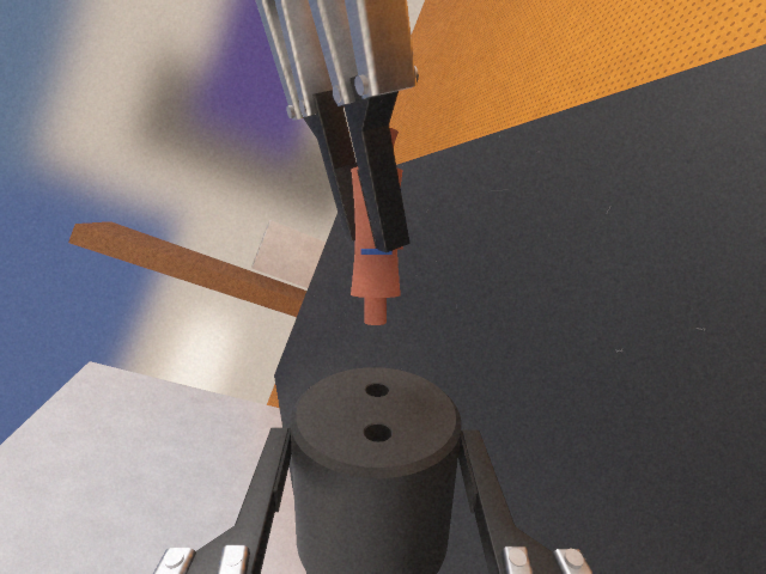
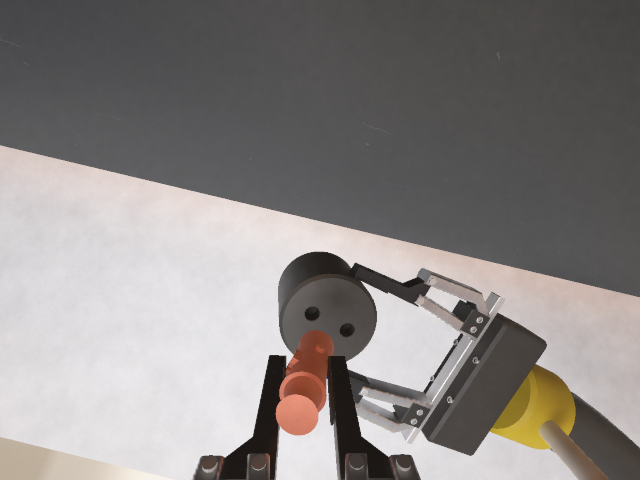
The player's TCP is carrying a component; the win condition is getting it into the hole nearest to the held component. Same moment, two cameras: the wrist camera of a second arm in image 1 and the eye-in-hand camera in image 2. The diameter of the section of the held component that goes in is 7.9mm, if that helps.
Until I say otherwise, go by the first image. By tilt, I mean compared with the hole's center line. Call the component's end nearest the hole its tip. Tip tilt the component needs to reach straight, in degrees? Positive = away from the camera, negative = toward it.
+14.7°
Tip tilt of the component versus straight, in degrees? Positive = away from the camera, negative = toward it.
-14.7°
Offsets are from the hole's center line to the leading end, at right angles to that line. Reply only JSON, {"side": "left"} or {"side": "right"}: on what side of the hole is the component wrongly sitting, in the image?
{"side": "left"}
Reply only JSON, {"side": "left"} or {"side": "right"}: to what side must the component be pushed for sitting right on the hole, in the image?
{"side": "right"}
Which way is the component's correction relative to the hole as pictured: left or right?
Right
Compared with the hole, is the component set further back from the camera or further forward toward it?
Further forward
